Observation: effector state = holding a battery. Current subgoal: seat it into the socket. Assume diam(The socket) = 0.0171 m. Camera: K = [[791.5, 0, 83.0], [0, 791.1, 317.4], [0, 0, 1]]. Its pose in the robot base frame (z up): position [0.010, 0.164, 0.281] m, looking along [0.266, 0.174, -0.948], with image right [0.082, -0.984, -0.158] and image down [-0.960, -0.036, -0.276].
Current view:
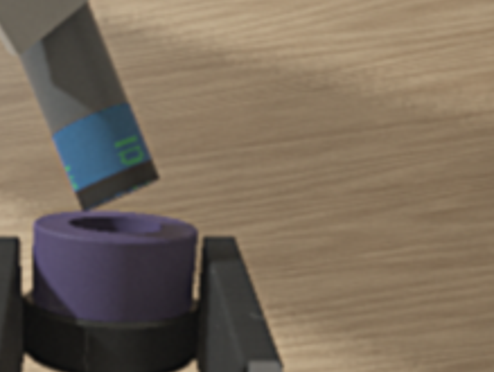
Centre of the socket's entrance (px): (115, 224)
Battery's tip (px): (121, 196)
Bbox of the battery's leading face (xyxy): [83, 180, 161, 213]
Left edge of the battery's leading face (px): (83, 213)
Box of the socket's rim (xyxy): [67, 215, 163, 233]
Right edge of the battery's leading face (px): (161, 180)
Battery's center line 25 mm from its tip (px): (64, 56)
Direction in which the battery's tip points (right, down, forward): [0.39, 0.92, 0.10]
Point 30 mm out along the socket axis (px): (124, 47)
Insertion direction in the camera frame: [-0.04, 0.96, 0.29]
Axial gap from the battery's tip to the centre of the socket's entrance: 6 mm
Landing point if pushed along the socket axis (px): (120, 230)
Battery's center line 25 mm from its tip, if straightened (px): (130, 40)
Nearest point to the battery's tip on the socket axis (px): (117, 191)

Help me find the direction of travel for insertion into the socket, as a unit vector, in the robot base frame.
[-0.84, 0.06, -0.54]

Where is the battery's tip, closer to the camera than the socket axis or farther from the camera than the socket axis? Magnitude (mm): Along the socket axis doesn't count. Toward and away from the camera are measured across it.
Unclear from this view: probably between 15 mm closer and 4 mm closer. I'd look again from closer, or from another side.

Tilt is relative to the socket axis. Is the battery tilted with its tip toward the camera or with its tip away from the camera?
It's tilted 10° with its tip toward the camera.

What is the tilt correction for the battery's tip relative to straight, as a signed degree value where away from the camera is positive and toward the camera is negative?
+10°

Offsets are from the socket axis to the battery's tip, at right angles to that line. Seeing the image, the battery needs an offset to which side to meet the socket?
The left

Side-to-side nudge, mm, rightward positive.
-1 mm

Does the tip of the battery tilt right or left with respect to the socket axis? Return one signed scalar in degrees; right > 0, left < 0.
+26

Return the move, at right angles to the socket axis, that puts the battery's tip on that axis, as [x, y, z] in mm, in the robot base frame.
[3.4, 1.6, -5.1]

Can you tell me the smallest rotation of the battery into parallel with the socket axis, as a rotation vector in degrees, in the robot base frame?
[14, -6, -23]
